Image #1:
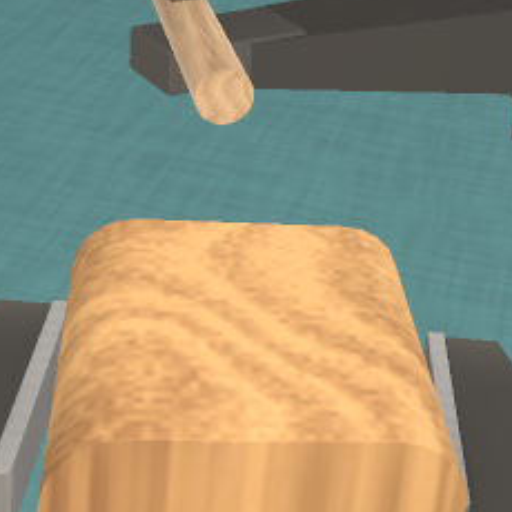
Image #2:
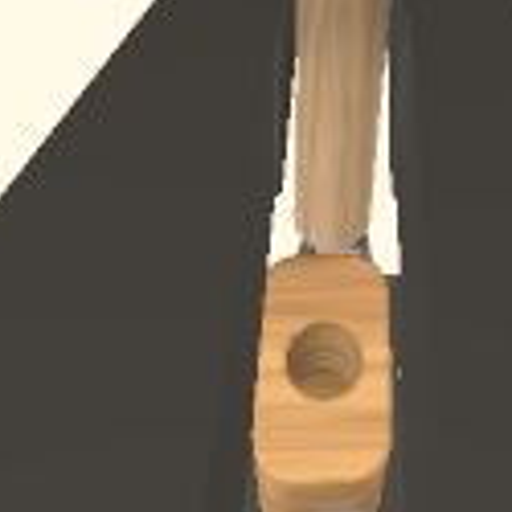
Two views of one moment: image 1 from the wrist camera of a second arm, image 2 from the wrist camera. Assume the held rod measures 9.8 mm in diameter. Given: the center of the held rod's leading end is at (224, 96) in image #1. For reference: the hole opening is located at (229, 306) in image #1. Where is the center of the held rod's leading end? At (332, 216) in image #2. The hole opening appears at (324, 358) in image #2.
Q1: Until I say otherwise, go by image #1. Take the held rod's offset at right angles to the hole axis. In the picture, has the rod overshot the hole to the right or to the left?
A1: It has overshot to the right.
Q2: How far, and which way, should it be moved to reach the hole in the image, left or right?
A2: 1.7 mm left
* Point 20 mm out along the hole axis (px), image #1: (223, 223)
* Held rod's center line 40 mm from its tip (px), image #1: (186, 16)
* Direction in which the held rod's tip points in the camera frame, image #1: [0.29, 0.36, -0.89]
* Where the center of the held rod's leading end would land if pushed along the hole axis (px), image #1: (244, 307)
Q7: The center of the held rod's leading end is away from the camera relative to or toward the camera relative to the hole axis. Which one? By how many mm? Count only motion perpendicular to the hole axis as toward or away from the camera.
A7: Away, 0.4 mm
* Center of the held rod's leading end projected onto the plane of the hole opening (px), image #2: (325, 368)
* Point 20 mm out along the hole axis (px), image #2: (326, 317)
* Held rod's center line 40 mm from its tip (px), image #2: (343, 16)
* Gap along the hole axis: 63.1 mm
